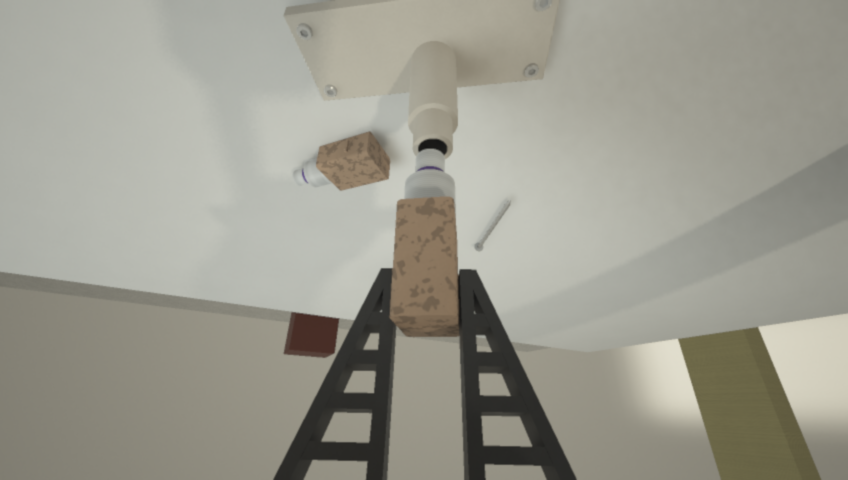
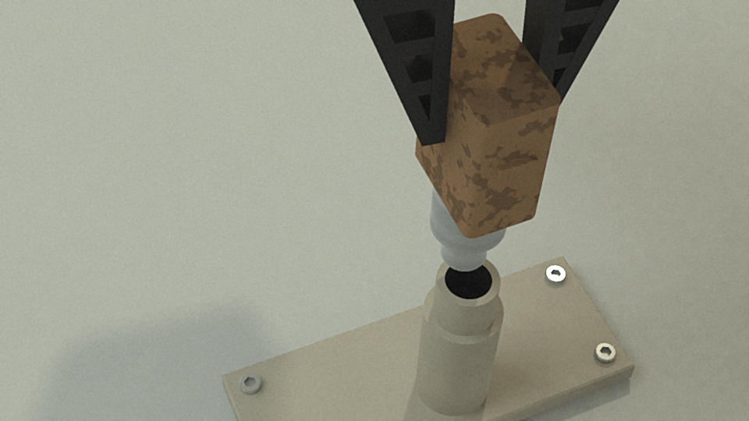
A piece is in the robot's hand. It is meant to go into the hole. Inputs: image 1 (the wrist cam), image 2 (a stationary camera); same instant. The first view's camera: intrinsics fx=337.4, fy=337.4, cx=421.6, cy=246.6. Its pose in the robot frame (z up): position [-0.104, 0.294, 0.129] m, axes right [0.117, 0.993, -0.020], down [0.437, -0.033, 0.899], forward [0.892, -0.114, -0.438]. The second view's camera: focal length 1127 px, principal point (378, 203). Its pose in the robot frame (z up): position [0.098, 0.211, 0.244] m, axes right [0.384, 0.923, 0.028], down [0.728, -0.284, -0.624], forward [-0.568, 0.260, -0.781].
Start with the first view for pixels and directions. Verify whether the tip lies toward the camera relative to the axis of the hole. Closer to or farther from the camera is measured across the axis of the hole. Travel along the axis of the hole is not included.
Yes
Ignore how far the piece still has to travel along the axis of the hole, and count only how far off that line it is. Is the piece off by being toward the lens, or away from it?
Toward the lens, 2.5 mm.
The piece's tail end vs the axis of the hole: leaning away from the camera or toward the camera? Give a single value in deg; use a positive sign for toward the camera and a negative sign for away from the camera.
0.0
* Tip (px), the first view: (430, 158)
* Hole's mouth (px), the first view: (432, 149)
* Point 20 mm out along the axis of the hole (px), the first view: (432, 199)
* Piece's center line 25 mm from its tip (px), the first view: (429, 227)
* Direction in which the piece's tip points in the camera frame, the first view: [0.02, -0.90, 0.44]
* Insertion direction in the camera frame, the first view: [0.02, -0.90, 0.44]
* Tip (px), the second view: (463, 253)
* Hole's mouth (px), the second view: (468, 279)
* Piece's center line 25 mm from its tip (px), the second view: (475, 175)
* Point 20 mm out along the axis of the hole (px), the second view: (477, 221)
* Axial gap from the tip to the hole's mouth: 6.2 mm
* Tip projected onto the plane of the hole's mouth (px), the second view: (460, 271)
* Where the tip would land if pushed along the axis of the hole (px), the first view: (430, 143)
